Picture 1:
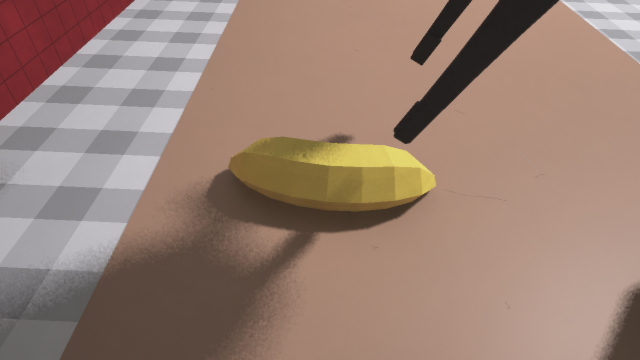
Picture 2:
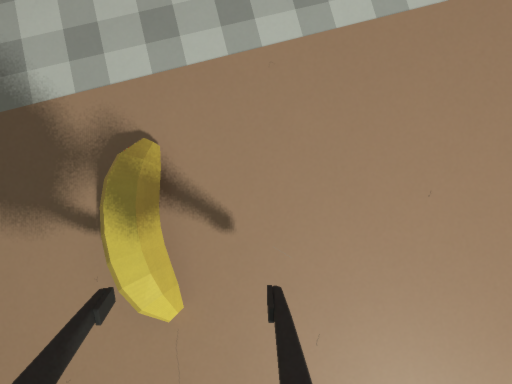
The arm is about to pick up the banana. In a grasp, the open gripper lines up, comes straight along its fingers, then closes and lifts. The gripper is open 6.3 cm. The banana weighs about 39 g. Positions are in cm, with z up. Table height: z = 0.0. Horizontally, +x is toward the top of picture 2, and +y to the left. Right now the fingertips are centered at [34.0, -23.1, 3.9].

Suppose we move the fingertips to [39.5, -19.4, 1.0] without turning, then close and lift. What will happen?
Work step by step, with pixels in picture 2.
Open fingertips: [72, 175] and [193, 173]
Their height above the table: 1.0 cm
Way in: clear.
The fingers overlap it by 1.9 cm from their tips.
Width at the pads: 2.8 cm
Once gripped, the pads press on it head-on.
Weight: about 39 g
Center of mass: [137, 229]
The pads can hold that.
Answer: It's held firmly, and lifts cleanly.

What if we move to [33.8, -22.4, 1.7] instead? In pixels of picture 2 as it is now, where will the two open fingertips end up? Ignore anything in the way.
[118, 291] and [250, 289]

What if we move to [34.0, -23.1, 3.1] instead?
[123, 290] and [266, 288]

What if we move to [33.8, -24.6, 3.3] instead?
[154, 296] and [299, 294]

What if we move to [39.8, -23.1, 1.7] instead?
[138, 167] and [264, 166]

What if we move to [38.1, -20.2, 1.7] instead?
[78, 200] and [206, 198]
